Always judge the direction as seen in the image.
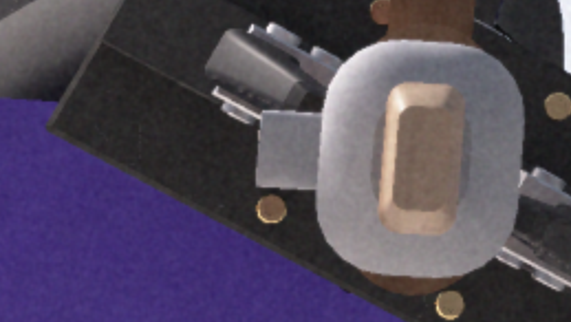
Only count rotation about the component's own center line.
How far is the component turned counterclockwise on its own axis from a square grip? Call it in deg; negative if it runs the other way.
25
